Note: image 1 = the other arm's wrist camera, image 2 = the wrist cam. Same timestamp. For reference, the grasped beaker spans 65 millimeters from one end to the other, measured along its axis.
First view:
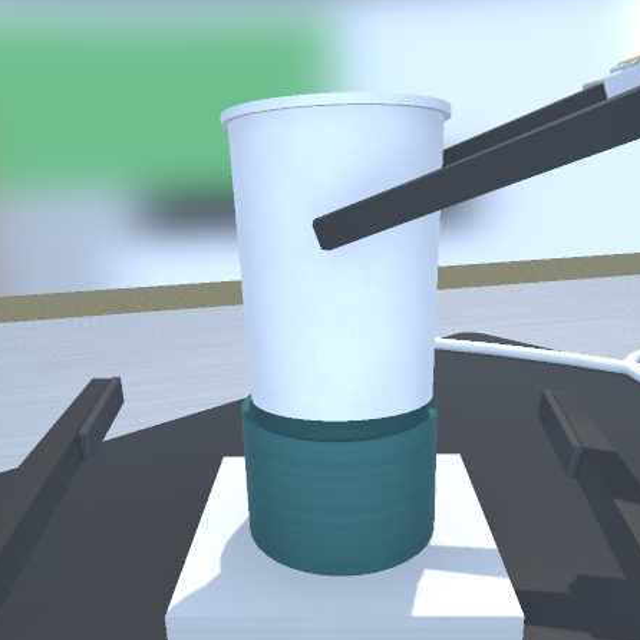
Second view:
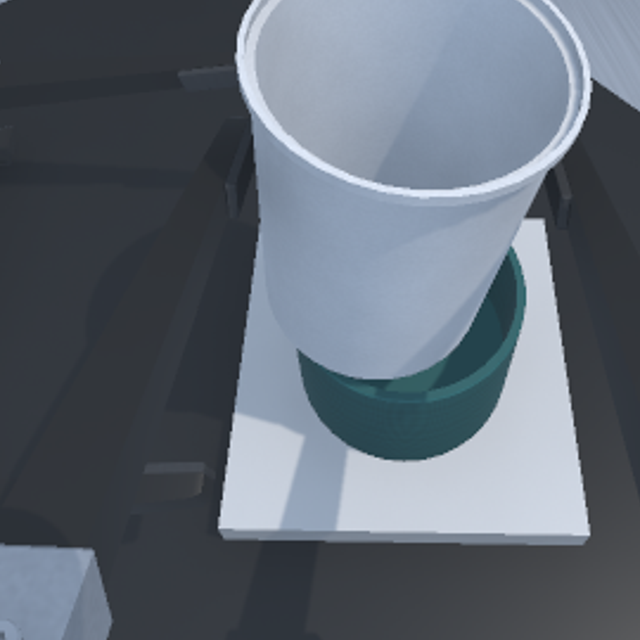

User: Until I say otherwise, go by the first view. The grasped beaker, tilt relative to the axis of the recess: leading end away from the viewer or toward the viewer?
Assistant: toward
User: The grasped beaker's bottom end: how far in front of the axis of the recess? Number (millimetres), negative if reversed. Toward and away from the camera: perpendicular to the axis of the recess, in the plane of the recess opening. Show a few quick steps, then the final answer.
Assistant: The first view: leading end at [341, 393], recess at [338, 401]
The second view: leading end at [373, 274], recess at [406, 282]
Let g be the gap along the axis, d the offset away from the first view's camera, and s the offset to the right in the first view
s ≈ 0.7 mm
In the first view it looks 1.8 mm out along the axis: 0.93 g + 0.37 d = 1.8
In the second view it looks -6.9 mm across the axis (right is positive): 1.0 d + 0.06 s = -6.9
Solving: g = 4.7 mm, d = -6.9 mm
So: 6.9
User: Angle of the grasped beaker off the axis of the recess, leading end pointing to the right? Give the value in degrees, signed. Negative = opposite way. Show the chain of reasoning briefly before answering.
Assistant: Leading end at [341, 393]
50 mm back along its center line: [336, 183]
If it were straight, that would be at [337, 183]
The difference has a component of 0.4 px to the left
At about 4.42 px/mm, that's 0.4 / 4.42 = 0.1 mm
Its top leans asin(0.1 / 50) = 0° that way
So: 0
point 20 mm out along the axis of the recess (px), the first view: [337, 326]
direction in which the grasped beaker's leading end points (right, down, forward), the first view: [0.03, 0.98, 0.21]
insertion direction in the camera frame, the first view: [0.03, 0.95, 0.31]
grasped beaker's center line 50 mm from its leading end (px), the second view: [403, 118]
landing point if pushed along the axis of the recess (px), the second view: [373, 285]
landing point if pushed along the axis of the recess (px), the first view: [341, 411]
